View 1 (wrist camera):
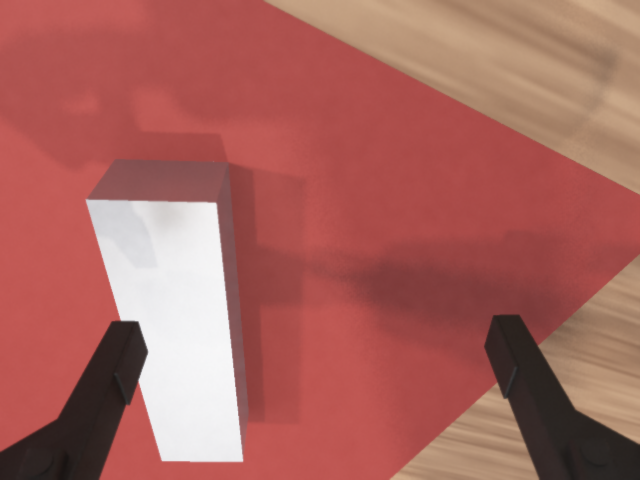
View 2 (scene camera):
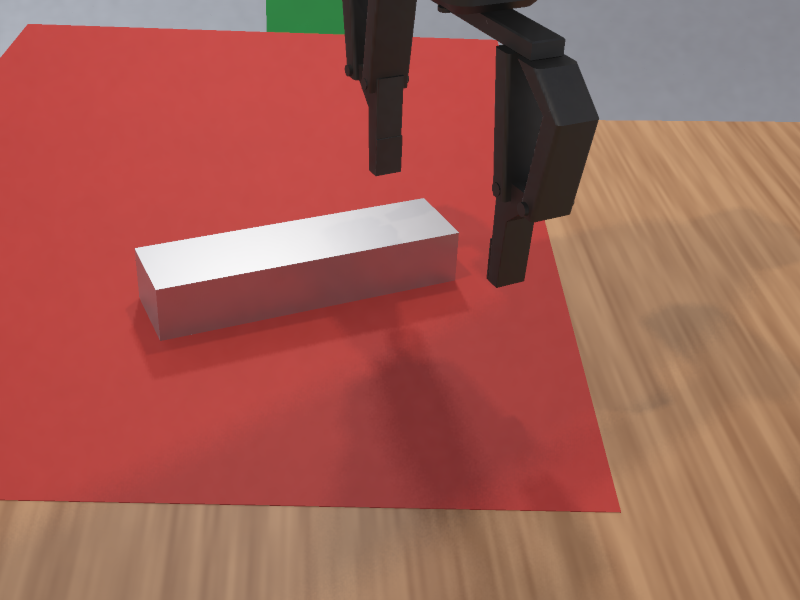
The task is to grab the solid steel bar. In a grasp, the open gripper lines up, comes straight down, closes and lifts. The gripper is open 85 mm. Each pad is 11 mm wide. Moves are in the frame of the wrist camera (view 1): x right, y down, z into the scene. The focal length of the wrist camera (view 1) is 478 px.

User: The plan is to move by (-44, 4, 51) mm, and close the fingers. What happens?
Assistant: It's held firmly, and lifts cleanly.

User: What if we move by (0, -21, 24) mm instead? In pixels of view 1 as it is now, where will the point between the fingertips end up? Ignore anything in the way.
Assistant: (317, 247)

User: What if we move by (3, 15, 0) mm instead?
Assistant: (327, 394)

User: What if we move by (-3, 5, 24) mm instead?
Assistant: (305, 335)

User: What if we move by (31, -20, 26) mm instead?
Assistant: (419, 251)
